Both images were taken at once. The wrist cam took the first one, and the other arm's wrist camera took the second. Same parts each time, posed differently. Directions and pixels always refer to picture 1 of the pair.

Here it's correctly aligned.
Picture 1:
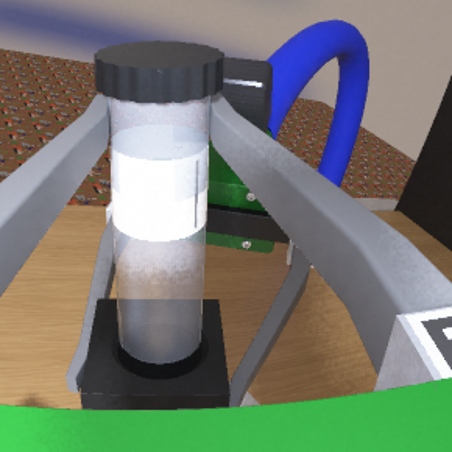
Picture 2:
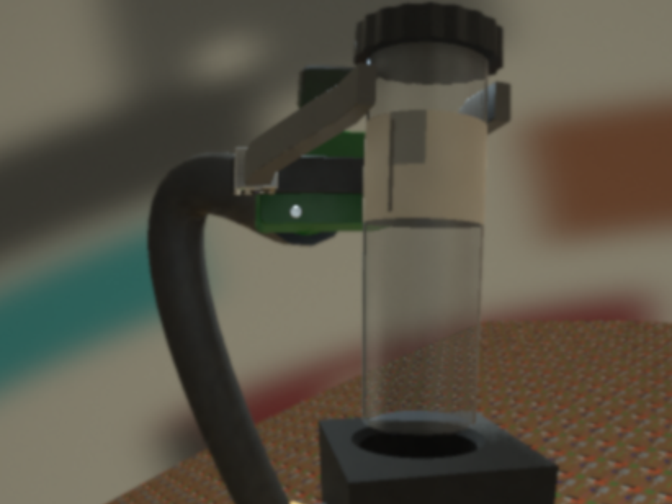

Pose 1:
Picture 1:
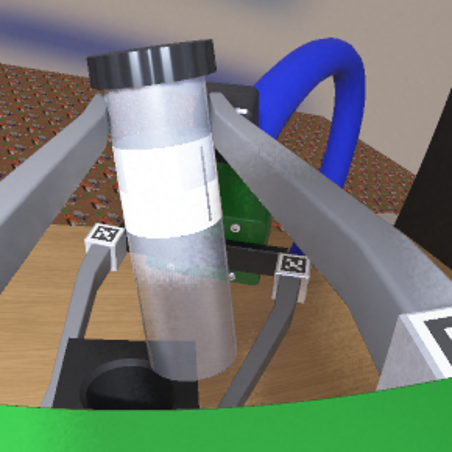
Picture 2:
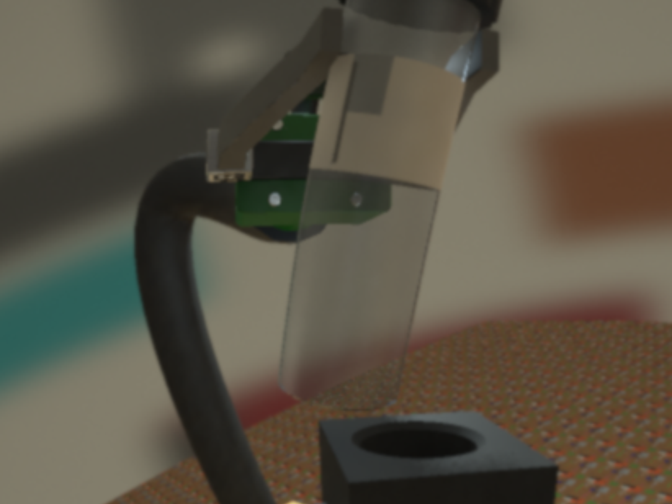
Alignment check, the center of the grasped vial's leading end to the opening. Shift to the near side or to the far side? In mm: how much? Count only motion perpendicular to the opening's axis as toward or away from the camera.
near side, 2.4 mm
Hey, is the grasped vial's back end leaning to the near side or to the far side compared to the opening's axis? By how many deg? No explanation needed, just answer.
far side, 9°

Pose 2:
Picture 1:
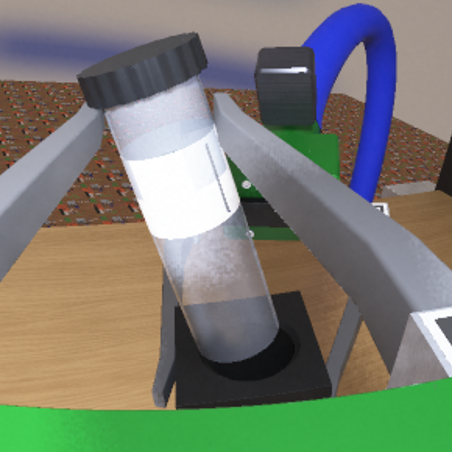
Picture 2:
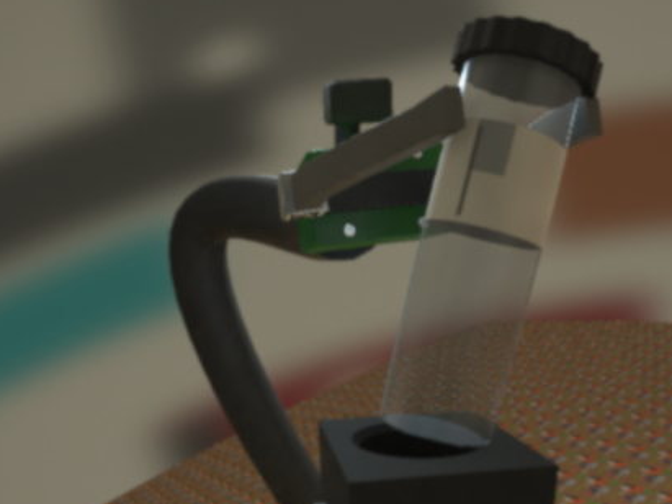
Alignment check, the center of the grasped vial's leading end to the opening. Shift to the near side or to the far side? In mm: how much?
near side, 2.8 mm
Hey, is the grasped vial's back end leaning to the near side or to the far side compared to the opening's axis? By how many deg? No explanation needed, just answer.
far side, 1°
